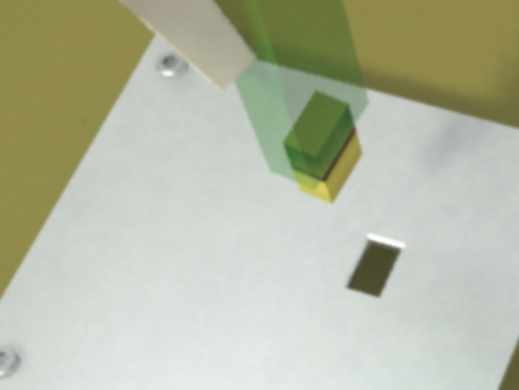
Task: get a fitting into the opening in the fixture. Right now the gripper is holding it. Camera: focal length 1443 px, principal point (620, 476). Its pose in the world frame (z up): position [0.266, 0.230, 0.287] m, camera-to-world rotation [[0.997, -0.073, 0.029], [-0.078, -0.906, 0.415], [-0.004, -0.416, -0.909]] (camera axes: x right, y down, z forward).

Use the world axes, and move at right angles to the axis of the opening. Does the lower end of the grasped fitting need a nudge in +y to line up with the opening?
no

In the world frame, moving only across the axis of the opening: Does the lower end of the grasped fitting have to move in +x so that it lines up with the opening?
yes

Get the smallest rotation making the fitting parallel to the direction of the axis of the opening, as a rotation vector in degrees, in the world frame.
[-5, -1, 0]

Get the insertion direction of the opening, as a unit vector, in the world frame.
[0.00, 0.00, -1.00]

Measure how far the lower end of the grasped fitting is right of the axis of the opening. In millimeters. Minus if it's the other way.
-1.9

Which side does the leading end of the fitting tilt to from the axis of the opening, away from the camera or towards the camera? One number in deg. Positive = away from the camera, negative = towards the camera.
5.1

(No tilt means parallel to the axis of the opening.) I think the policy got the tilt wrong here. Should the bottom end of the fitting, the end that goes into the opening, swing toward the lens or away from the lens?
toward

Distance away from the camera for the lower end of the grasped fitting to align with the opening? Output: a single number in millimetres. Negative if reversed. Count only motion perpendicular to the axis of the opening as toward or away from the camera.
-2.4

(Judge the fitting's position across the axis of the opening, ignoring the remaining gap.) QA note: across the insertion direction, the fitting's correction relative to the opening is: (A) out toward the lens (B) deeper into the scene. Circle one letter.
A

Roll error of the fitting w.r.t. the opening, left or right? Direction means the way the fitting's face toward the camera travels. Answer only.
left

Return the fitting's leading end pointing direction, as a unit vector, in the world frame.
[-0.01, 0.09, -1.00]
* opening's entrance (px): (374, 265)
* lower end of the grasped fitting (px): (332, 173)
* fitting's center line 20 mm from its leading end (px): (303, 86)
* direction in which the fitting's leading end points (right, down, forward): [-0.01, 0.33, 0.94]
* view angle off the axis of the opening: 34.2 degrees
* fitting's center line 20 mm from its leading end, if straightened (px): (302, 74)
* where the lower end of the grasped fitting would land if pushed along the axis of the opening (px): (357, 256)
